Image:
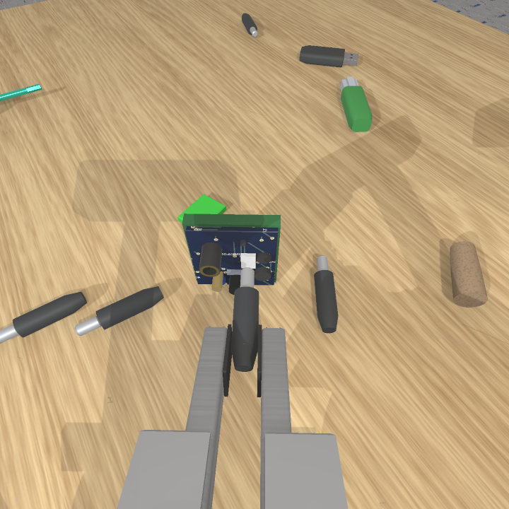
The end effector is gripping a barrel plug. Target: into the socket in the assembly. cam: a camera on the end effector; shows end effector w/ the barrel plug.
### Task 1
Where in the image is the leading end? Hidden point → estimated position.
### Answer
[247, 270]

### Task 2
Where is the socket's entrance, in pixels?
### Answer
[209, 271]

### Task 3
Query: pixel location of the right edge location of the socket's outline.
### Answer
[216, 271]

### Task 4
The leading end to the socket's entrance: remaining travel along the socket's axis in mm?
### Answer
1 mm

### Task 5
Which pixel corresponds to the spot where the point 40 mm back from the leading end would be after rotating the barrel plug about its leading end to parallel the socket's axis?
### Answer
[243, 365]

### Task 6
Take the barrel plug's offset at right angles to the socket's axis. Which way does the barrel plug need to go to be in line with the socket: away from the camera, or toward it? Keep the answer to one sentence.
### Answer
It needs to go away from the camera.

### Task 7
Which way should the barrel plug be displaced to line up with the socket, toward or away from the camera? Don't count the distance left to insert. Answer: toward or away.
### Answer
away

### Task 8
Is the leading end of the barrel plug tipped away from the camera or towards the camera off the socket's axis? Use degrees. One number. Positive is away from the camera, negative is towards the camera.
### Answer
1
